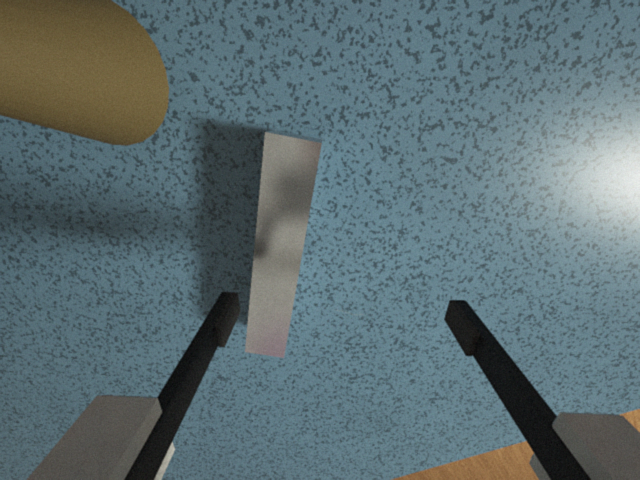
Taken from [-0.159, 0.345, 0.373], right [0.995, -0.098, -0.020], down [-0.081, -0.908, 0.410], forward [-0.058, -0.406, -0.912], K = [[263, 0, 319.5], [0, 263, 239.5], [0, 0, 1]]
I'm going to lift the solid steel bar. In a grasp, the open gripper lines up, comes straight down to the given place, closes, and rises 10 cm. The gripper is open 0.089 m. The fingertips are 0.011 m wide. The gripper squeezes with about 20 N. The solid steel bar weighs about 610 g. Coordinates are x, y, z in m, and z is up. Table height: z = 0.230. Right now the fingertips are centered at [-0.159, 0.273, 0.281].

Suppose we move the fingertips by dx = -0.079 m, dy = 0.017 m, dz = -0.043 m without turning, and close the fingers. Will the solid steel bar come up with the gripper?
No

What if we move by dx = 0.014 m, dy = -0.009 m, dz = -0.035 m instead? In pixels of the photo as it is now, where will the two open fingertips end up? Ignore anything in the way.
[286, 274] and [444, 280]

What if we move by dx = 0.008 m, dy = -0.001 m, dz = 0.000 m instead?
[259, 303] and [465, 310]

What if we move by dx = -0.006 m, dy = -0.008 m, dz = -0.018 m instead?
[242, 294] and [418, 300]
